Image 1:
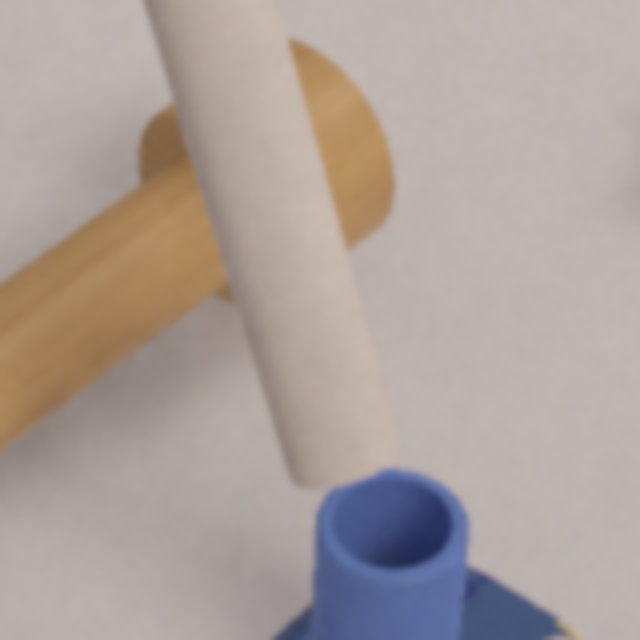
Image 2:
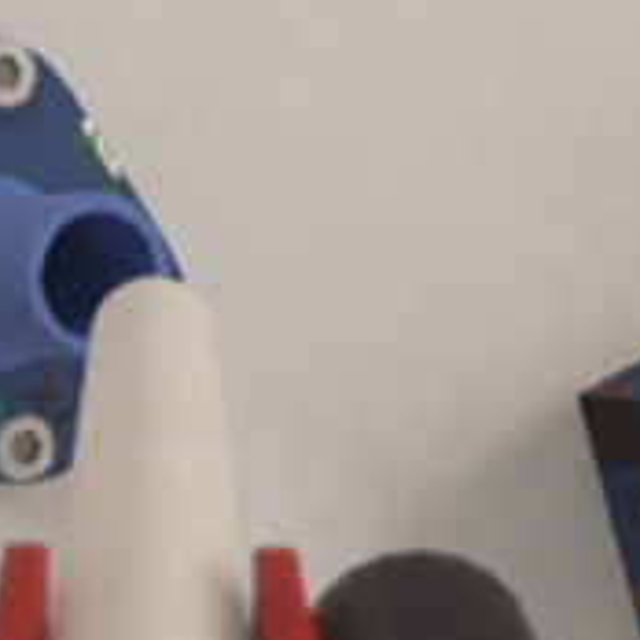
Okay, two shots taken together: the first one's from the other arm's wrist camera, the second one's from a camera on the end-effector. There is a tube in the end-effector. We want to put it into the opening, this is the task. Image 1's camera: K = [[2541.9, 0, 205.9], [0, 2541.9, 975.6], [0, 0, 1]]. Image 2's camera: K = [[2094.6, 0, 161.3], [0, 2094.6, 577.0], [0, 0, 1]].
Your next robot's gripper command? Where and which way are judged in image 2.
Tilt the tube's tail end 12.1° up in the image and 28.1° away from the camera, pivoting on its tip. Shift the tube 4 mm up in the image. Then slide it straight in.
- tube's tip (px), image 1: (345, 462)
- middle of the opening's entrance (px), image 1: (392, 523)
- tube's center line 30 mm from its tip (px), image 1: (236, 91)
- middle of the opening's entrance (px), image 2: (99, 276)
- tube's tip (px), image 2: (153, 339)
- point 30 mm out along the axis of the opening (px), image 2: (311, 282)
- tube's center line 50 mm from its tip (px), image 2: (150, 559)
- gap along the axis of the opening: 9 mm
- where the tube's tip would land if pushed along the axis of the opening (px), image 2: (101, 335)
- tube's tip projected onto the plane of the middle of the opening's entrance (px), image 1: (341, 534)
